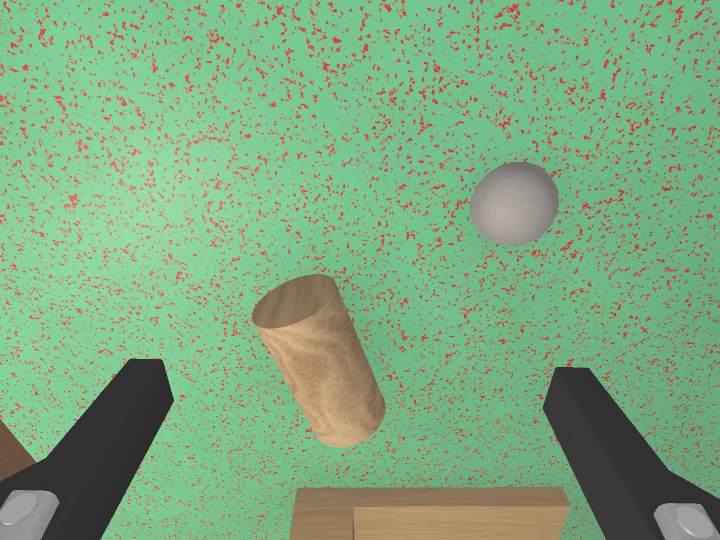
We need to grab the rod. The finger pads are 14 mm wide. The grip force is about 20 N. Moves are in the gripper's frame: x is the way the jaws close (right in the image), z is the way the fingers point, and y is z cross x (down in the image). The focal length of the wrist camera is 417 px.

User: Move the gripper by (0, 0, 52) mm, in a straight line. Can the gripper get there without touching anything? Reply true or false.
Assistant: true
